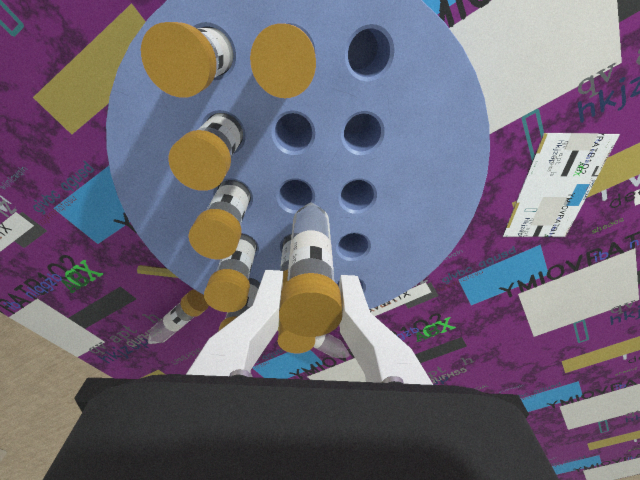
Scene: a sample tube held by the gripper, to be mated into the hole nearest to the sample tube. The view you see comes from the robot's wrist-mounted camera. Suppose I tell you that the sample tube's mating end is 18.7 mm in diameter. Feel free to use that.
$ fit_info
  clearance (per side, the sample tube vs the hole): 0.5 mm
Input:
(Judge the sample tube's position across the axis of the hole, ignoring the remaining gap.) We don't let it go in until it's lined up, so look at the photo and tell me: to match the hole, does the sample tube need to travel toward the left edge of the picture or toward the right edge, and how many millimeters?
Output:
Toward the left edge, 9 mm

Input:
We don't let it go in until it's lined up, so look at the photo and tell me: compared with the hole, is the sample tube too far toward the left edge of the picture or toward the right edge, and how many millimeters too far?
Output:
Toward the right edge, 9 mm

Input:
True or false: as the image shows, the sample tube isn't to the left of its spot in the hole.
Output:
True
